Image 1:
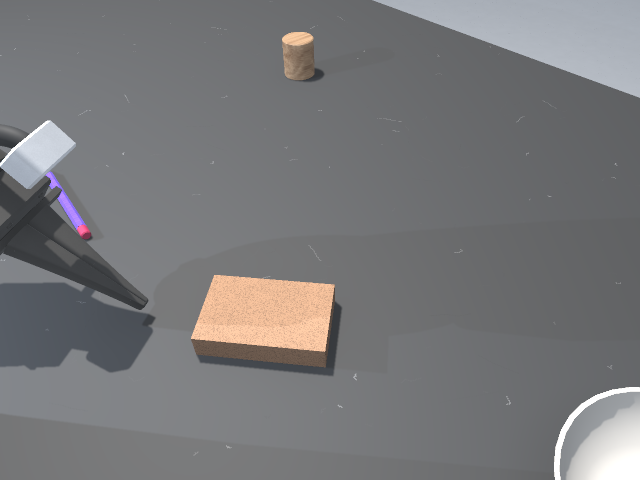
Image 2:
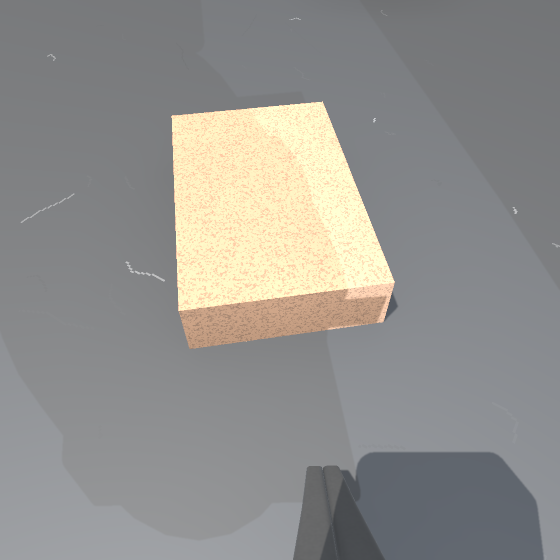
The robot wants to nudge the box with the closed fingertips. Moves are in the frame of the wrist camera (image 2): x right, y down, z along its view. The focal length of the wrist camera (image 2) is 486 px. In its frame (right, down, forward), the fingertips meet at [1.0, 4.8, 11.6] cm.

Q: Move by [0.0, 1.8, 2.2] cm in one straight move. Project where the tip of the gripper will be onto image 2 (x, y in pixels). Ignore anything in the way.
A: [316, 512]

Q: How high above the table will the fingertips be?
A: -1.5 cm

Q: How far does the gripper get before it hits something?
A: About 1.0 cm

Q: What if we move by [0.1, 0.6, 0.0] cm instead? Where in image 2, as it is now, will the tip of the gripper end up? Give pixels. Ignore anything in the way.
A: [325, 508]

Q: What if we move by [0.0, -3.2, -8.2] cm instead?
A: [423, 508]
